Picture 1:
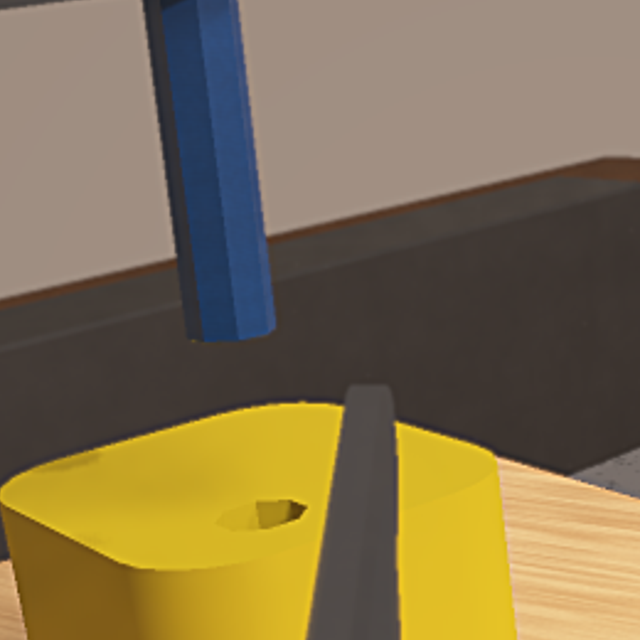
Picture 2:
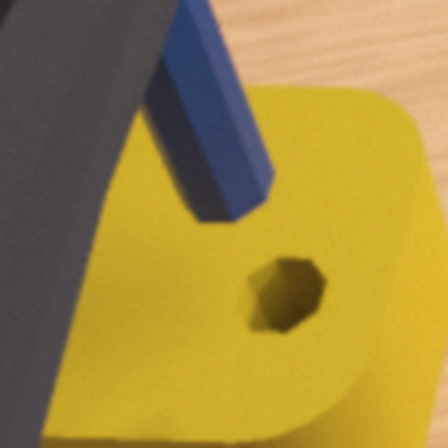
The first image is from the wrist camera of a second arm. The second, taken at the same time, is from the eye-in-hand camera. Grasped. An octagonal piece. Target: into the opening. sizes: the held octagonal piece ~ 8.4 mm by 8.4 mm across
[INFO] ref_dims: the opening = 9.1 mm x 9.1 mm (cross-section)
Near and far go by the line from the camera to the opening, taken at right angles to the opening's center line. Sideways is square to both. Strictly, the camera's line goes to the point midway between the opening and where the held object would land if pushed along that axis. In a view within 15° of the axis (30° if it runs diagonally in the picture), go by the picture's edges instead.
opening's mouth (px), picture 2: (281, 294)
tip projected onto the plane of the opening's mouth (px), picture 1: (260, 513)
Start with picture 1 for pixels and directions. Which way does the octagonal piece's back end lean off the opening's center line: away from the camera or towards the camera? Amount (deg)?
1° away
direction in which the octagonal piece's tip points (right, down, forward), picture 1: [0.06, 0.95, 0.29]
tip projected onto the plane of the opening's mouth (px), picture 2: (276, 292)
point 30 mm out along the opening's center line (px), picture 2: (205, 128)
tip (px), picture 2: (229, 189)
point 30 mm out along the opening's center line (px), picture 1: (216, 233)
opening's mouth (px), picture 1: (261, 515)
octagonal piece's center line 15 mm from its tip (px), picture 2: (188, 91)
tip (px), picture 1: (232, 334)
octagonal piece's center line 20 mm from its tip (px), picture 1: (207, 135)
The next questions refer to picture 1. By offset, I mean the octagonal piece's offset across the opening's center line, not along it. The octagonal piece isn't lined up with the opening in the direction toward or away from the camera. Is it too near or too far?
Too far
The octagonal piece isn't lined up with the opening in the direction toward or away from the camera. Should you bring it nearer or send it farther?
Nearer
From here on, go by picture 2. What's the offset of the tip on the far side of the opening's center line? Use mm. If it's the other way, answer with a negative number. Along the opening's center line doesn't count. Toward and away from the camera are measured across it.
1
